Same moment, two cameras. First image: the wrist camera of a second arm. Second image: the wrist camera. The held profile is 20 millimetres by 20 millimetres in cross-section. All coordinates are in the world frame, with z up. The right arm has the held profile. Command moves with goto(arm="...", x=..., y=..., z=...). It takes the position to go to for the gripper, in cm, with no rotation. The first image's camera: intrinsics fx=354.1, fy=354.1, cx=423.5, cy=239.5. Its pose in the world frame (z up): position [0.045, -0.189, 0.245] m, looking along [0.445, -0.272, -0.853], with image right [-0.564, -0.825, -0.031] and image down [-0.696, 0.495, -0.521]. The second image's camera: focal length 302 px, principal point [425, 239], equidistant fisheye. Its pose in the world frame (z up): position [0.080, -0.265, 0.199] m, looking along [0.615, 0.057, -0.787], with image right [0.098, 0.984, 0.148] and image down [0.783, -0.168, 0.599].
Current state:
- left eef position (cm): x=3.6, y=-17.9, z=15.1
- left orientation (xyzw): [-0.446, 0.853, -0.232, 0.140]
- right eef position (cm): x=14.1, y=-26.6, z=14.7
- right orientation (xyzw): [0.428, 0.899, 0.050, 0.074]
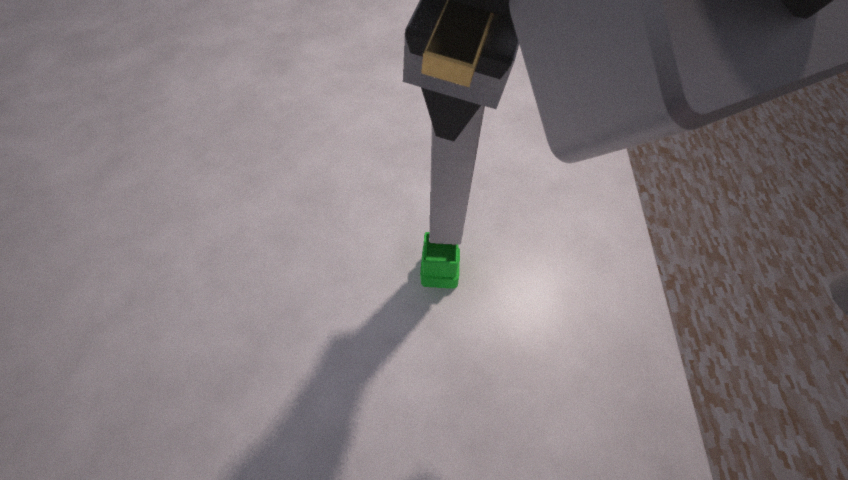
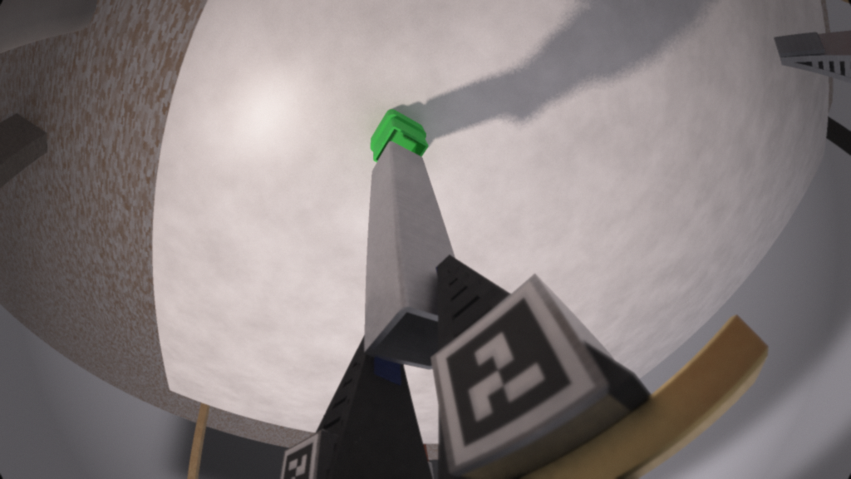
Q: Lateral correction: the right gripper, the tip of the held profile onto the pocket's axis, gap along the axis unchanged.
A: goto(arm="right", x=14.2, y=-26.3, z=14.7)
